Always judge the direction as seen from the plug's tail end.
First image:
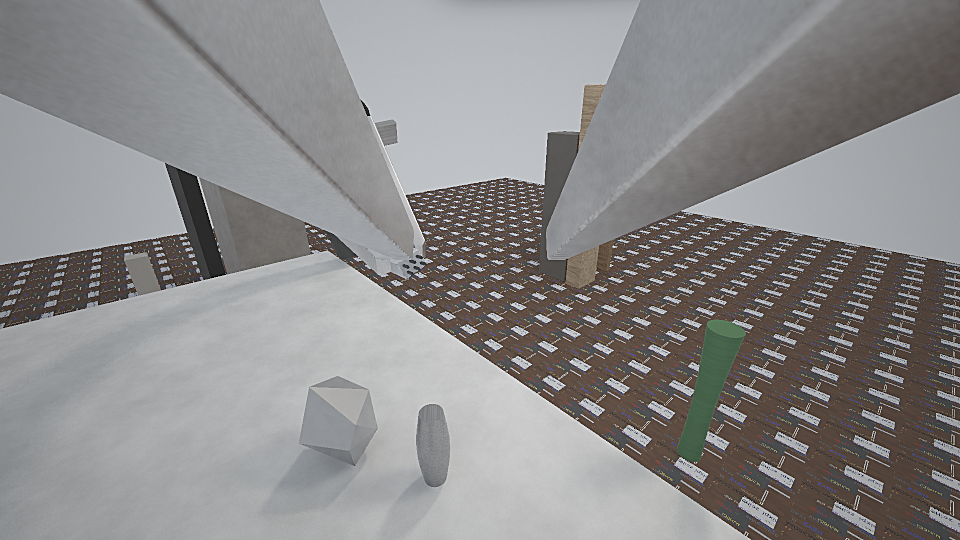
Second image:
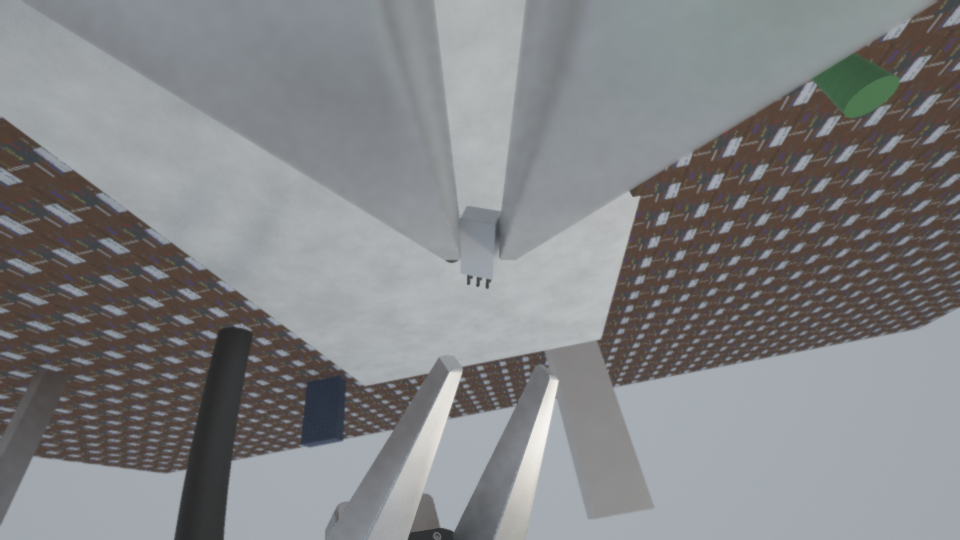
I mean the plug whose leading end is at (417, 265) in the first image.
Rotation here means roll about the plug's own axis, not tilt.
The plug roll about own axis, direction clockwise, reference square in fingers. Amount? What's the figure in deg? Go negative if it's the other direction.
15
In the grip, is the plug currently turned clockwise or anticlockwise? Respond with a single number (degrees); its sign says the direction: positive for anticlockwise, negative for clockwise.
-15
